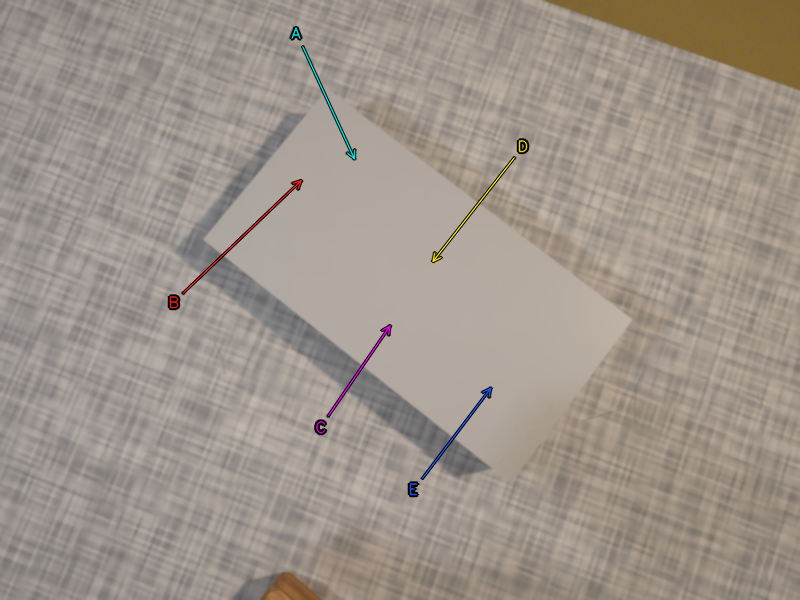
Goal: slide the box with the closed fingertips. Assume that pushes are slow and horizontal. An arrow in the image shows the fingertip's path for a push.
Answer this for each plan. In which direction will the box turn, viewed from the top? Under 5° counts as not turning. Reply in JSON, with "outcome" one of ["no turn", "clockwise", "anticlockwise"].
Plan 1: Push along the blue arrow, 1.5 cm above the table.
{"outcome": "anticlockwise"}
